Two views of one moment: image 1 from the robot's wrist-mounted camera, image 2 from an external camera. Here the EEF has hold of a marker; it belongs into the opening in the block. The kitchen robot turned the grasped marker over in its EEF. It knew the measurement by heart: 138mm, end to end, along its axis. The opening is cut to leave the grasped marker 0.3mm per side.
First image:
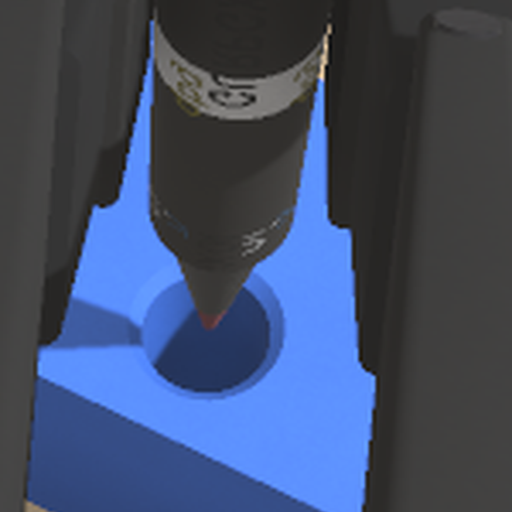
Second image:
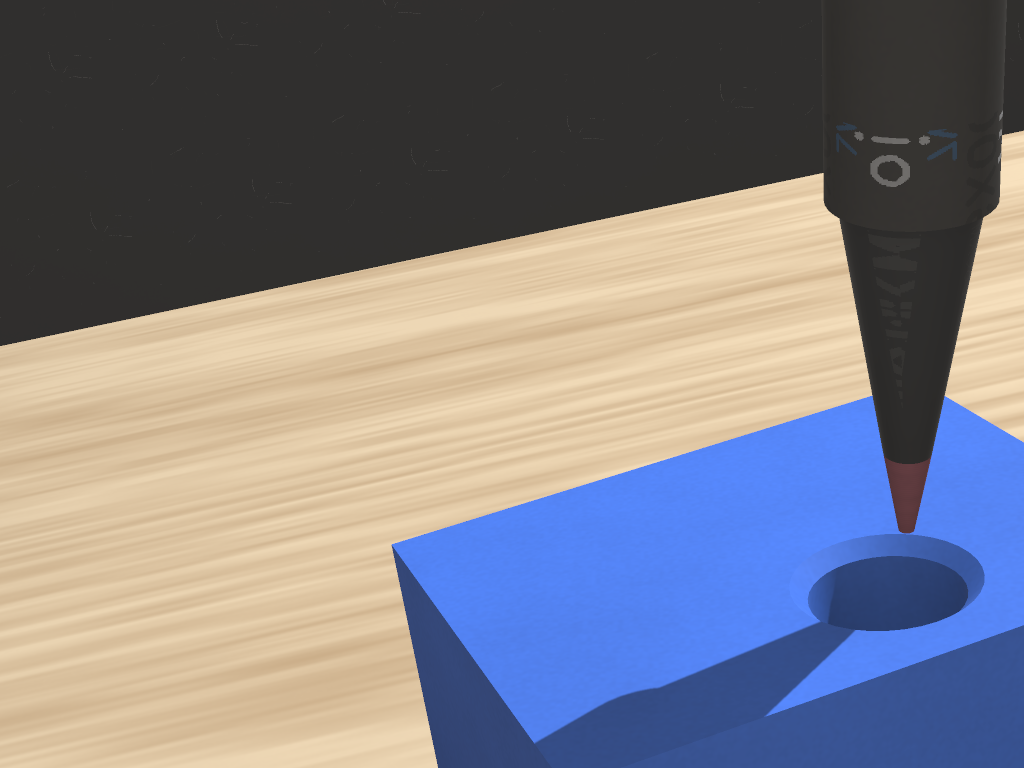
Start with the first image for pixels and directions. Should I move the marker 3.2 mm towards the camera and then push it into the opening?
No. That move goes the wrong way. Swing the marker's top 6° away from the camera, pivoting on its bottom. Shift the marker 3.2 mm away from the camera. Then guide it straight in.
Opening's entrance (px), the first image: (206, 326)
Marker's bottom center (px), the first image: (209, 324)
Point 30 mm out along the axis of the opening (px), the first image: (217, 215)
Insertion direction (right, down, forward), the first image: [-0.09, 0.63, 0.77]
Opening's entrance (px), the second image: (885, 580)
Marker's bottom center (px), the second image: (906, 529)
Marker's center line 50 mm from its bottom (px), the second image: (912, 87)
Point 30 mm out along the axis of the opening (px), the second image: (862, 331)
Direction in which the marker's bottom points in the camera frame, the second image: [0.08, 0.88, 0.46]
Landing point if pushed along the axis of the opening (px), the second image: (911, 586)
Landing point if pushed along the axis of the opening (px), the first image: (207, 348)
